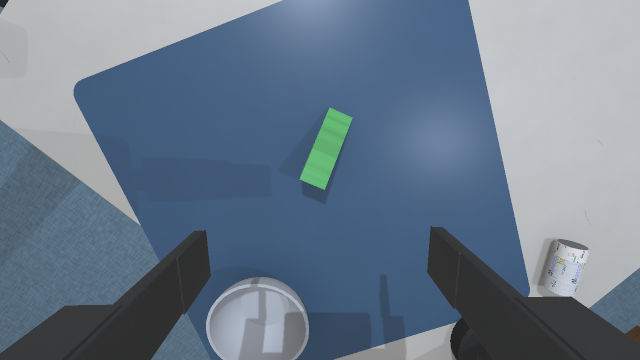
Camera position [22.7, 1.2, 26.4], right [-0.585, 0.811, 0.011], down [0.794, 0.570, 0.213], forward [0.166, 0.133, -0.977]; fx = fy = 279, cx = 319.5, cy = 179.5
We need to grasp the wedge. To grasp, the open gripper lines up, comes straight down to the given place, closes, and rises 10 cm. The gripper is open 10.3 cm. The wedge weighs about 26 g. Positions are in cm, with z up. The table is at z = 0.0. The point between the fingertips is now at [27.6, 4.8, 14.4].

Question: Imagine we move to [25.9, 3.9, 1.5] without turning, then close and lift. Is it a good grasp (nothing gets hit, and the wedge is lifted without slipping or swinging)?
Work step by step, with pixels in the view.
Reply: Open fingertips: [264, 167] and [378, 165]
Their height above the table: 1.5 cm
Way in: clear.
The fingers overlap it by 1.9 cm from their tips.
Width at the pads: 3.2 cm
Once gripped, the pads press on it head-on.
Weight: about 26 g
Center of mass: [322, 155], 1.2 cm horizontally from the middle of where it's gripped
The pads can hold that.
Answer: Yes.

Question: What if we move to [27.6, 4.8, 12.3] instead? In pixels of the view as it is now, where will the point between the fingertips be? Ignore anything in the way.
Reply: [318, 234]

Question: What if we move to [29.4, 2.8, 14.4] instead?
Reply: [261, 258]

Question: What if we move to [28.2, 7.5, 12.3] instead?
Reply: [351, 268]

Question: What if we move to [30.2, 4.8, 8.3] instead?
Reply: [296, 239]

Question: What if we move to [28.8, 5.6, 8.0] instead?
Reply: [317, 228]

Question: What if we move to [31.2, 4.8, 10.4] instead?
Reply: [285, 264]

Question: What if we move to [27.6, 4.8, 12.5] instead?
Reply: [318, 235]

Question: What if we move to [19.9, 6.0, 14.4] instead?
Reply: [445, 132]
